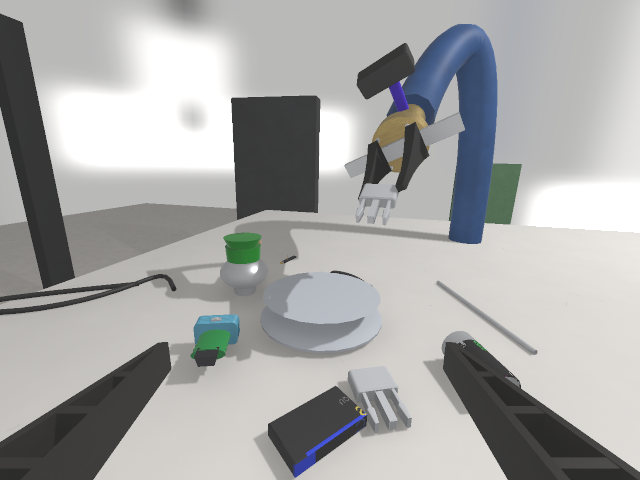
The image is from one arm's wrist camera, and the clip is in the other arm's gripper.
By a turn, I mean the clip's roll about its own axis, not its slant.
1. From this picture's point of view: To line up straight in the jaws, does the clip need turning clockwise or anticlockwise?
anticlockwise
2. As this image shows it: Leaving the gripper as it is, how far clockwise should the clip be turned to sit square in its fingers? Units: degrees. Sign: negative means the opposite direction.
-25
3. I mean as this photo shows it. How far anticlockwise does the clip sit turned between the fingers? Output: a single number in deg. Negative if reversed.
-25
